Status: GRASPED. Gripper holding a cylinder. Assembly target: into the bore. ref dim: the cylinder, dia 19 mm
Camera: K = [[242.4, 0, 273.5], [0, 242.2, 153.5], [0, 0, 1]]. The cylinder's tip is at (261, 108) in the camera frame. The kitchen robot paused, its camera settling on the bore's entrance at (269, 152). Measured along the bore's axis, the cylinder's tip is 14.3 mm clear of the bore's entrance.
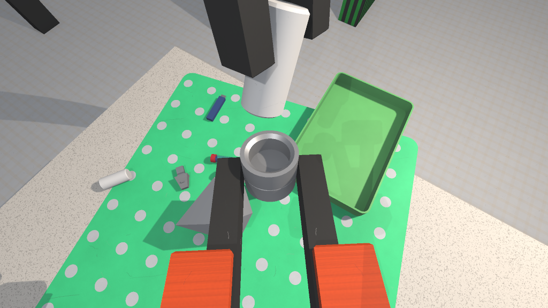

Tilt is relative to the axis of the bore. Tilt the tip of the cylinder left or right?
Right

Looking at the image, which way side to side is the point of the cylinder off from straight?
Left

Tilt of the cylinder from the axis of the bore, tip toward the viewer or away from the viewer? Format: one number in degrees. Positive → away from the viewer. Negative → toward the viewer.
-15

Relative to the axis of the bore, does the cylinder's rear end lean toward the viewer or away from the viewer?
away

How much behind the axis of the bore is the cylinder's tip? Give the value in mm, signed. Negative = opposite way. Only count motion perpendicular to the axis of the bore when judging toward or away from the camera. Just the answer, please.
13.7

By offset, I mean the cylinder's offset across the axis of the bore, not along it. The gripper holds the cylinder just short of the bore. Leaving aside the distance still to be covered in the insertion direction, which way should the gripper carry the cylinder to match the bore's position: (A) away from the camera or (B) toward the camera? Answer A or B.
B

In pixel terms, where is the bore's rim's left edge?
(248, 153)

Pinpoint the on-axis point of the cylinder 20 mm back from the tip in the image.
(271, 63)

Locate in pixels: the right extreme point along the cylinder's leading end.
(279, 111)

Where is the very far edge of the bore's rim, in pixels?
(268, 136)

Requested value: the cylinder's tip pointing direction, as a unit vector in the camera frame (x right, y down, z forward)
[-0.22, 0.78, 0.59]

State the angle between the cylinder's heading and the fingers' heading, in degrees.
22

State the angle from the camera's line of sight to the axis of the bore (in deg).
38

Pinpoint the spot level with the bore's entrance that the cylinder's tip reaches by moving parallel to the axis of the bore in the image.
(263, 130)

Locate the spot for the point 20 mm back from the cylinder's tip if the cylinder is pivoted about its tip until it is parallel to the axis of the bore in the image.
(259, 68)
